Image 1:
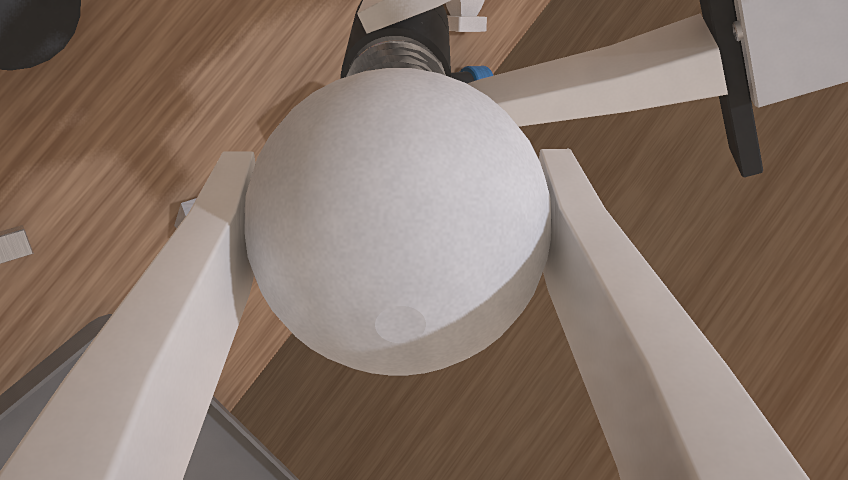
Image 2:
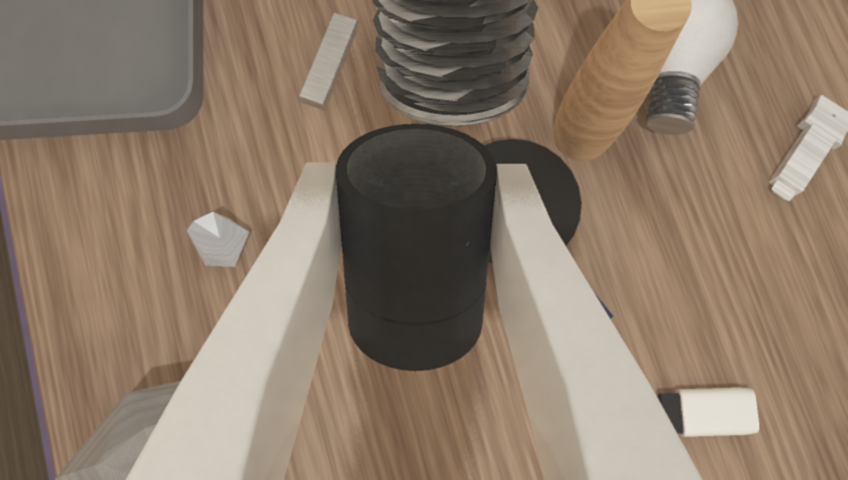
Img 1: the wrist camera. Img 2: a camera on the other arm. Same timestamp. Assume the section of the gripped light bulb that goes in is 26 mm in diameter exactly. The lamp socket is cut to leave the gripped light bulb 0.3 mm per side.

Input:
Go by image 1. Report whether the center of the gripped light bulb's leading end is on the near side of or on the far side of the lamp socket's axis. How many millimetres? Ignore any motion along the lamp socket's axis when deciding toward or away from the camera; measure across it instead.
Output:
7.3 mm to the near side
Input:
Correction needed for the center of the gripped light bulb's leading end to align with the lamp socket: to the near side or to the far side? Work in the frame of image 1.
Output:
far side
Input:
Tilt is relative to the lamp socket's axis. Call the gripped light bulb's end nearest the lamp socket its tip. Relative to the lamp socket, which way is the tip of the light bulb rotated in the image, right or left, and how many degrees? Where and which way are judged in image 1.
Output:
Left, 2.7 degrees
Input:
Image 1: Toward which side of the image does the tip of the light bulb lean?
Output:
Left
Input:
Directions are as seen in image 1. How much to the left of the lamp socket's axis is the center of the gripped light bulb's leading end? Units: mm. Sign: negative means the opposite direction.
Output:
-0.4
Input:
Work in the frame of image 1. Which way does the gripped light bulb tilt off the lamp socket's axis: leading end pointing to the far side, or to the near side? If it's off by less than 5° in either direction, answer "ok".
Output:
ok
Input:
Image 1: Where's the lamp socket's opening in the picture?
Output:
(395, 82)
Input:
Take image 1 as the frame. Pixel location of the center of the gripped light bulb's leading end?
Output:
(396, 87)
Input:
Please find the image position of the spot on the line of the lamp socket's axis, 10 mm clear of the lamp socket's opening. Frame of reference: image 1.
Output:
(394, 97)
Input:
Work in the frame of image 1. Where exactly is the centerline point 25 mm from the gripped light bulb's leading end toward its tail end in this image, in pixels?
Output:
(397, 134)
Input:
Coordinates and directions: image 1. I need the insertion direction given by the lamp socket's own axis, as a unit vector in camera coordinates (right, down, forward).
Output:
[0.01, -0.59, 0.81]
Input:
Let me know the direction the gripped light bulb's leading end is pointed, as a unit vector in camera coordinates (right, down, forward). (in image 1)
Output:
[-0.04, -0.59, 0.80]
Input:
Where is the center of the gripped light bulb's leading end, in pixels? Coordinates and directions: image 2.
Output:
(453, 87)
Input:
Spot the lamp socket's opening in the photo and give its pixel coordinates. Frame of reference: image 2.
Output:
(416, 166)
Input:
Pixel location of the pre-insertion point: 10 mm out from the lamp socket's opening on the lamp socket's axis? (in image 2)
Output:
(416, 121)
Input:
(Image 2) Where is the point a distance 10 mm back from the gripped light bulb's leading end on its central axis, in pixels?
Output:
(454, 32)
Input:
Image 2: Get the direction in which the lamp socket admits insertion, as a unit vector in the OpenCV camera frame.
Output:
[-0.01, 0.76, 0.65]
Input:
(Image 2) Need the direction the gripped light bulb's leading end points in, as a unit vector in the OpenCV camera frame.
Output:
[0.01, 0.73, 0.68]
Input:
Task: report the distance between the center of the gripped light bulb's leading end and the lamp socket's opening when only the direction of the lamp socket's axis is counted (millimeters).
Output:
19.2
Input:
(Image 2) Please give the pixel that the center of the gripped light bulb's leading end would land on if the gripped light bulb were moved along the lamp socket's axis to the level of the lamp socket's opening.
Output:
(449, 178)
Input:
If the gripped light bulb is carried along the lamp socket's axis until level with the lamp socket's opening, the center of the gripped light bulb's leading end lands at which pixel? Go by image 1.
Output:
(399, 57)
